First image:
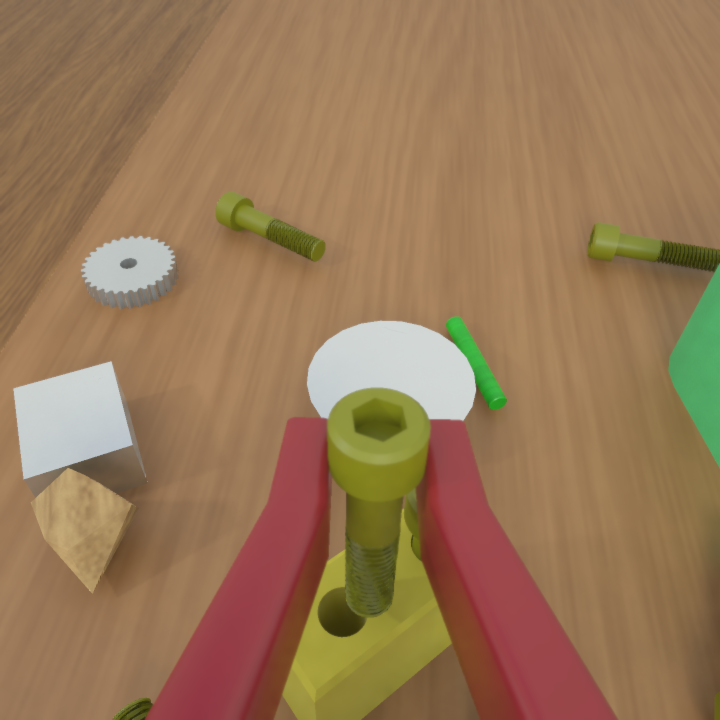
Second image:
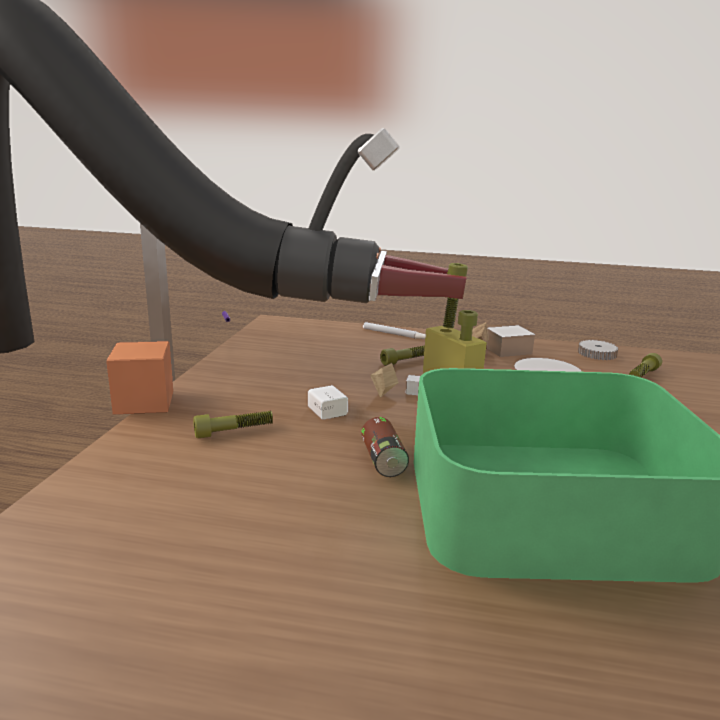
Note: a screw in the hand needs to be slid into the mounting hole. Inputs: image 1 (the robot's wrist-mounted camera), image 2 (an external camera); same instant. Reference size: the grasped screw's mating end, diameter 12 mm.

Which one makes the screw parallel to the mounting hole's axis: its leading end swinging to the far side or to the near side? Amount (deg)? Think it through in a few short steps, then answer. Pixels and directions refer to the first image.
Leading end at (368, 595)
50 mm back along its center line: (376, 467)
If it were straight, that would be at (377, 484)
The difference has a component of 18.0 px to the far side
At about 4.46 px/mm, that's 18.0 / 4.46 = 4.0 mm
Its rear end leans asin(4.0 / 50) = 5° that way, so its leading end points to the near side
So: far side, 5°
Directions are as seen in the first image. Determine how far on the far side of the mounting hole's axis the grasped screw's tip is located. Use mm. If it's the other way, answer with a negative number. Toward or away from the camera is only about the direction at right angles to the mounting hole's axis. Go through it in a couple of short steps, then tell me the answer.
The first image: leading end at (368, 595), mounting hole at (342, 611)
The second image: leading end at (448, 326), mounting hole at (446, 330)
Let g be the gap along the axis, d the offset away from the first image's camera, and s the offset to the right in the first image
s ≈ 6.3 mm
In the first image it looks 3.6 mm out along the axis: 0.37 g + 0.93 d - 0.04 s = 3.6
In the second image it looks 4.0 mm out along the axis: 0.96 g + 0.01 d - 0.29 s = 4.0
Solving: g = 6.1 mm, d = 1.7 mm
So: +1.7
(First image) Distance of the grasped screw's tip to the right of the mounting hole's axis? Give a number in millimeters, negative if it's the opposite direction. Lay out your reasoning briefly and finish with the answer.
Leading end at (368, 595), mounting hole at (342, 611)
Gap along the axis ≈ 6.1 mm
Pushed straight in, it lands at (368, 605)
Its miss has a component of 25.1 px right
Scale that way ≈ 3.99 px/mm
Offset = 25.1 / 3.99 = 6.3 mm
So: +6.3
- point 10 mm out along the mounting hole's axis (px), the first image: (342, 594)
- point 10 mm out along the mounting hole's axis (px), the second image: (446, 321)
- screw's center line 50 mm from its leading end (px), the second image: (456, 278)
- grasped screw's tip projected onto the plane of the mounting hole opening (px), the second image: (447, 332)
